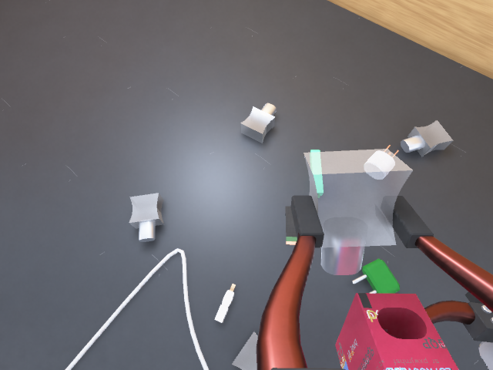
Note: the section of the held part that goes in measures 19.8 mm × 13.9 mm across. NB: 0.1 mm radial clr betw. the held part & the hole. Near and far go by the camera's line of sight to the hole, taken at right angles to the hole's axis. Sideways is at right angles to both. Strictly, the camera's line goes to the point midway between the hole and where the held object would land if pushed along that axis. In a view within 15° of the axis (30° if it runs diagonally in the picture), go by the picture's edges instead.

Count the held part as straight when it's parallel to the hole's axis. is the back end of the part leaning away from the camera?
yes
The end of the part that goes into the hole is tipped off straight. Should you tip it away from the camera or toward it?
away
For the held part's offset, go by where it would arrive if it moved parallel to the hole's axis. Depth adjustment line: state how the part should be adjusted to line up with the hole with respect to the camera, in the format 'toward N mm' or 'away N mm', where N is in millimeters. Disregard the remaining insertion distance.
toward 12.7 mm
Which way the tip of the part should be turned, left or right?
It should be turned to the left.
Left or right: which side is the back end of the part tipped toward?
Left
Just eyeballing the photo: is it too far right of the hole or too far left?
It's too far left.
